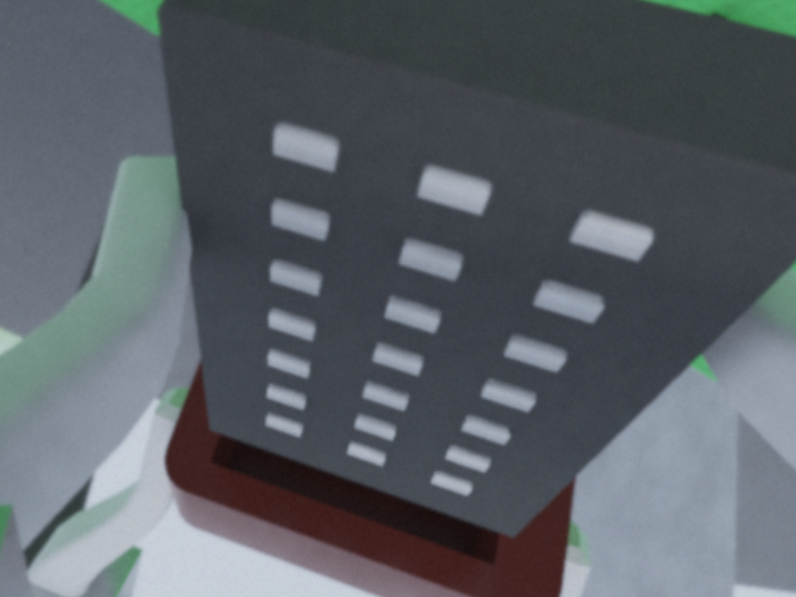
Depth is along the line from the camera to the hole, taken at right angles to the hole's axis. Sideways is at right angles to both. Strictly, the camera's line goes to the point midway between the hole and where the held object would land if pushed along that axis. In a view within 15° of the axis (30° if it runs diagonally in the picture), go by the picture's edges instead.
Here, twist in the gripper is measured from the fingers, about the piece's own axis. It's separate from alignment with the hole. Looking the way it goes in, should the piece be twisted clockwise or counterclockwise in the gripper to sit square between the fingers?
It should be twisted counterclockwise in the gripper.
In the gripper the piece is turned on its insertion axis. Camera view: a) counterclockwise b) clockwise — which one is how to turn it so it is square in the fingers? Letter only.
a
